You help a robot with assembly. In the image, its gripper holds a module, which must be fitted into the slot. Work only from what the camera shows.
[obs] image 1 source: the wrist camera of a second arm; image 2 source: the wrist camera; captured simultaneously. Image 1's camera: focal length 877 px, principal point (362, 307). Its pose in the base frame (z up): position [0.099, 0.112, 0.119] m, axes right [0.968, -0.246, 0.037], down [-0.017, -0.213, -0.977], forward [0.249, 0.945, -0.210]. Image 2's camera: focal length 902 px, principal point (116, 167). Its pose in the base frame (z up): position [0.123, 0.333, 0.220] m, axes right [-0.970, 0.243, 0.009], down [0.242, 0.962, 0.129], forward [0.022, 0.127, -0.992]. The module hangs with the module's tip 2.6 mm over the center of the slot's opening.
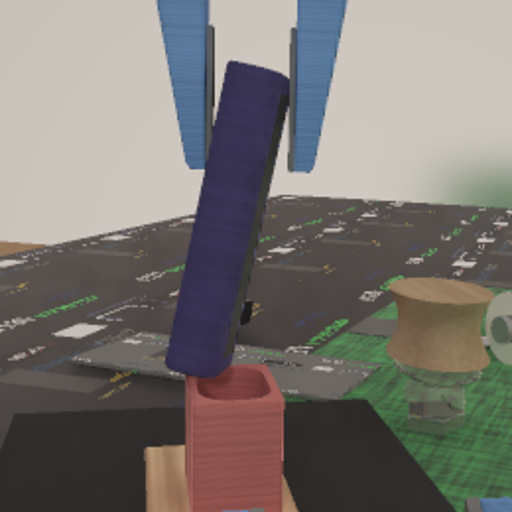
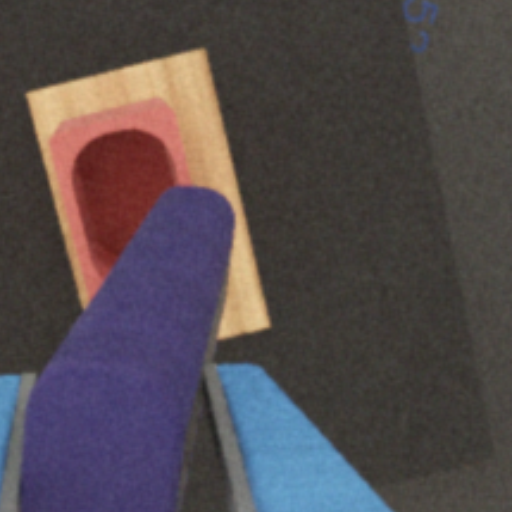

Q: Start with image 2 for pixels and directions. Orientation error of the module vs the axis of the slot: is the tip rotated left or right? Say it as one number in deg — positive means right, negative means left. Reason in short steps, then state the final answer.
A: Tip at (189, 255)
50 mm back along its center line: (152, 349)
If it were straight, that would be at (220, 333)
The difference has a component of 67.3 px left
At about 6.85 px/mm, that's 67.3 / 6.85 = 9.8 mm
Its rear end leans asin(9.8 / 50) = 11° that way, so its tip points right
=> 11
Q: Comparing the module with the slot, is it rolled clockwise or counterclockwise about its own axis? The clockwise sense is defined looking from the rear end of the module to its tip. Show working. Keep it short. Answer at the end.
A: Across its tip, its midline runs from (152, 249) to (228, 261)
Matched to the slot, that would run from (153, 262) to (227, 248)
So it's rolled about 20° clockwise
=> clockwise
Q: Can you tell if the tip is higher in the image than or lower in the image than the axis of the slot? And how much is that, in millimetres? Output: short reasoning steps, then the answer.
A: Tip at (189, 255), slot at (132, 212)
Gap along the axis ≈ 2.6 mm
Pushed straight in, it lands at (188, 252)
Its miss has a component of 40.6 px toward the bottom of the picture
Scale that way ≈ 4.88 px/mm
Offset = 40.6 / 4.88 = 8.3 mm
=> 8.3 mm lower
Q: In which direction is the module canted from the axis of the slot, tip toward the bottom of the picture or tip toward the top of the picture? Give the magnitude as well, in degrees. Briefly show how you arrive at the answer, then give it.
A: Tip at (189, 255)
50 mm back along its center line: (152, 349)
If it were straight, that would be at (220, 333)
The difference has a component of 17.7 px toward the bottom of the picture
At about 6.66 px/mm, that's 17.7 / 6.66 = 2.7 mm
Its rear end leans asin(2.7 / 50) = 3° that way, so its tip points toward the top of the picture
=> 3° up
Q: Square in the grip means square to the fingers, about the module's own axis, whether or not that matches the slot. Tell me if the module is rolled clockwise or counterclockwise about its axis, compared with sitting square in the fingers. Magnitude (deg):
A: 8° clockwise
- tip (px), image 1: (198, 365)
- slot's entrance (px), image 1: (231, 382)
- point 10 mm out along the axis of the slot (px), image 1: (232, 350)
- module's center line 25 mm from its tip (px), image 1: (215, 286)
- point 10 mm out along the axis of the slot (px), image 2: (134, 221)
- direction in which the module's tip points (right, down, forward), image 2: [0.19, -0.18, 0.97]
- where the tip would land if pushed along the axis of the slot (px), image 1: (198, 373)
